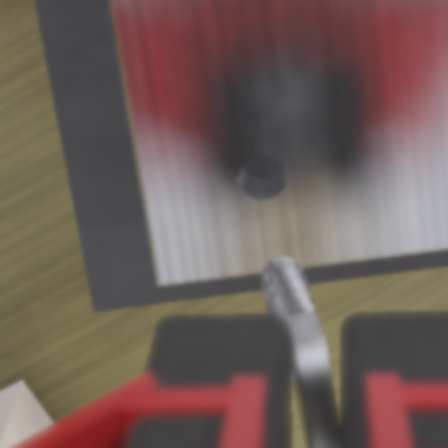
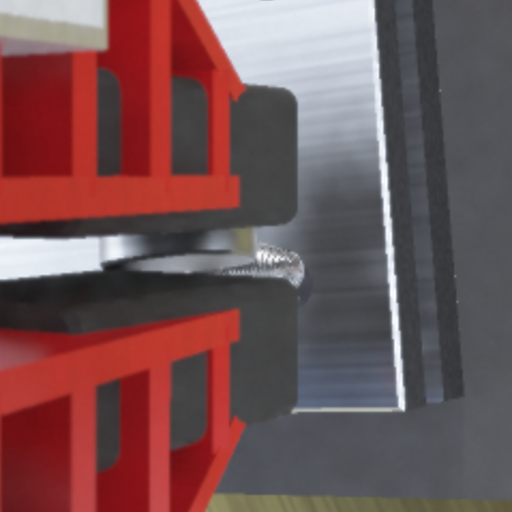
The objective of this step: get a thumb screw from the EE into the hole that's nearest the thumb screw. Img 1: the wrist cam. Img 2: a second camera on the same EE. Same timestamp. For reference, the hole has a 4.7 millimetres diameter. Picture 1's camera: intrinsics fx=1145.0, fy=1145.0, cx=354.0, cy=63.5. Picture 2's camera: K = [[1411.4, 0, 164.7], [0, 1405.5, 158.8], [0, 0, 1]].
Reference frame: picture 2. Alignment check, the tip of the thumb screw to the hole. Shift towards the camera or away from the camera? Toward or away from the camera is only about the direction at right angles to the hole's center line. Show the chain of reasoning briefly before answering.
Picture 2: tip at [283, 272], hole at [290, 284]
Picture 1: tip at [281, 275], hole at [263, 178]
Let g be the gap along the axis, d the offset away from picture 2's camera, and s the offset downward in picture 2
s ≈ -1.1 mm
In picture 2 it looks 0.5 mm out along the axis: 0.46 g + 0.89 d + 0.01 s = 0.5
In picture 1 it looks 8.8 mm out along the axis: 0.39 g - 0.92 d + 0.07 s = 8.8
Solving: g = 10.9 mm, d = -5.0 mm
Final answer: Away
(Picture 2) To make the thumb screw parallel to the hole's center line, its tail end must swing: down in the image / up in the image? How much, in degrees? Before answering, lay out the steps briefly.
Tip at [283, 272]
20 mm back along its center line: [164, 246]
If it were straight, that would be at [158, 275]
The difference has a component of 29.3 px up in the image
At about 13.57 px/mm, that's 29.3 / 13.57 = 2.2 mm
Its tail end leans asin(2.2 / 20) = 6° that way, so its tip points down in the image
Final answer: 6° down
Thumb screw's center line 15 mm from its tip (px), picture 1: [307, 370]
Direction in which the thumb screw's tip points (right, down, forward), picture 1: [-0.19, -0.32, 0.93]
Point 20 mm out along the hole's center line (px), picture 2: [177, 289]
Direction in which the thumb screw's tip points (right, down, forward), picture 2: [0.51, 0.16, 0.84]
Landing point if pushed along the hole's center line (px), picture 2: [338, 270]
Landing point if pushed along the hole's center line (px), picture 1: [279, 224]
